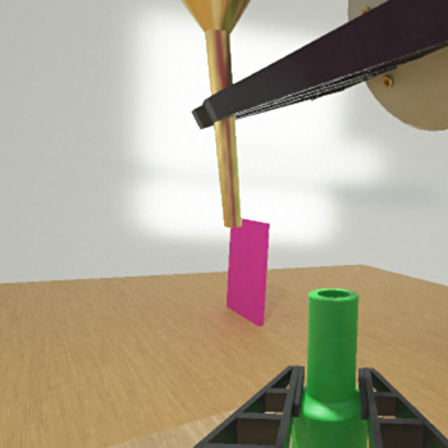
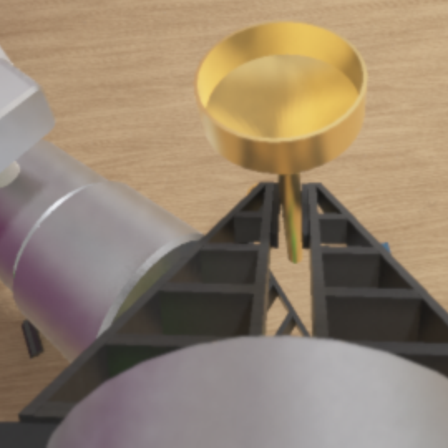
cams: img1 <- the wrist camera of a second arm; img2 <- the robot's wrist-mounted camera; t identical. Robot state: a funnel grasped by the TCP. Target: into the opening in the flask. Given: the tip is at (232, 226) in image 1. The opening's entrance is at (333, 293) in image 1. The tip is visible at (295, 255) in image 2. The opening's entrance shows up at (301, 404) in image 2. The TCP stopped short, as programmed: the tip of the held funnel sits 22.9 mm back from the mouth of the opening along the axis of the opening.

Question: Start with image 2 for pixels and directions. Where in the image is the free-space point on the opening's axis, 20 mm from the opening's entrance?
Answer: (303, 390)

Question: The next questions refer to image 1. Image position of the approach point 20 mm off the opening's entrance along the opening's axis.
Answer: (335, 233)

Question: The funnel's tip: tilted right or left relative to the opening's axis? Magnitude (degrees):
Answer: right, 3.4°

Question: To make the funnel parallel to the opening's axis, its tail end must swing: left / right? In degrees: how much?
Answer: right, 3.4°

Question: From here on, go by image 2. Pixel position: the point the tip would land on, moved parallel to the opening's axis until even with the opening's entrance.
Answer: (294, 282)

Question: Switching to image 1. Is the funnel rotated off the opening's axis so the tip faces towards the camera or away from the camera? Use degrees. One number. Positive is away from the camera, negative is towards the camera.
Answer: 5.1

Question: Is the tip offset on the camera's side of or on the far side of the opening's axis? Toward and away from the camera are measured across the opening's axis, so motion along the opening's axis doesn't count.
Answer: camera's side

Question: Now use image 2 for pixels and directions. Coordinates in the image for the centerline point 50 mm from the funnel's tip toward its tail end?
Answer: (287, 157)

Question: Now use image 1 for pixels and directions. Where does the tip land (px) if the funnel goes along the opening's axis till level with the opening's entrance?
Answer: (233, 308)

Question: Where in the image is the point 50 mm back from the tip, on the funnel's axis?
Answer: (216, 20)

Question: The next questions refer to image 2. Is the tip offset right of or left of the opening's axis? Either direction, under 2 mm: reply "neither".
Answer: neither

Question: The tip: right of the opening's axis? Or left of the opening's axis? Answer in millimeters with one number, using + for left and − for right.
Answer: 1.3
